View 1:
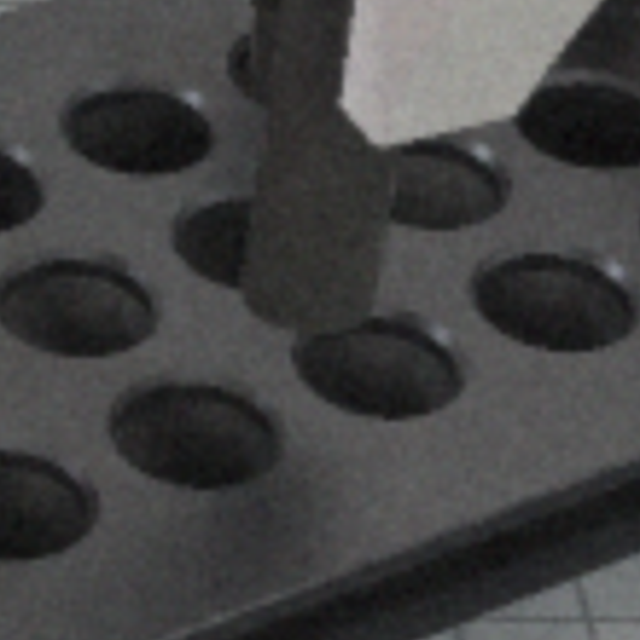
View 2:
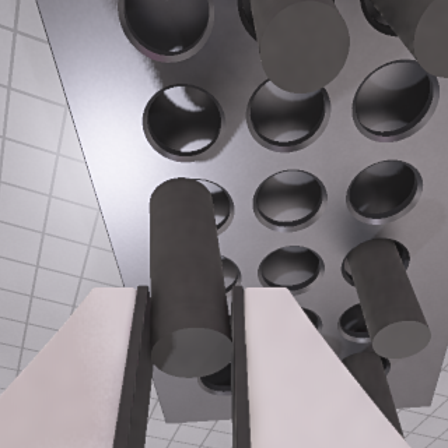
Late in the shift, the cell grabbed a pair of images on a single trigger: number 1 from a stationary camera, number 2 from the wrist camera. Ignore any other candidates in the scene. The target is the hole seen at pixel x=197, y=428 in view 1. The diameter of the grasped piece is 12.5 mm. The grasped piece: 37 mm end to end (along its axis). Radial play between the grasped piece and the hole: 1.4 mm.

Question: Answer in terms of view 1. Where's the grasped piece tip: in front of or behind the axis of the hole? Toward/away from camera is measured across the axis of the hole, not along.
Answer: behind
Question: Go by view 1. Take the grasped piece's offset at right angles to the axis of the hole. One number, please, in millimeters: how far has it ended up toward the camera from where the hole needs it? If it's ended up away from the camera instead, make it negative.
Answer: -5.1 mm
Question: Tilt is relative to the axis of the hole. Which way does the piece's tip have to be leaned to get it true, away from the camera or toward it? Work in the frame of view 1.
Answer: Away
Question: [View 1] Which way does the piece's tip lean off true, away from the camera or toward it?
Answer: Toward
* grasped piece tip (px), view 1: x=306, y=297
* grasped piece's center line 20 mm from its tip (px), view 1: x=335, y=119
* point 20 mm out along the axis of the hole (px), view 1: x=218, y=272
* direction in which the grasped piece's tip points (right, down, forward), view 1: [0.00, 0.81, 0.59]
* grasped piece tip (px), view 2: x=181, y=203
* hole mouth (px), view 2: x=184, y=125
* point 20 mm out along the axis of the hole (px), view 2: x=179, y=175
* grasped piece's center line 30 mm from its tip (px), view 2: x=190, y=318
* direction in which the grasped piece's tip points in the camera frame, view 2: [-0.09, -0.72, 0.68]
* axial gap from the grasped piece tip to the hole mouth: 14.2 mm
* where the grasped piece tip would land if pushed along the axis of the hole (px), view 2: x=184, y=167
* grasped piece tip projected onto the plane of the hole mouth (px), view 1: x=289, y=406
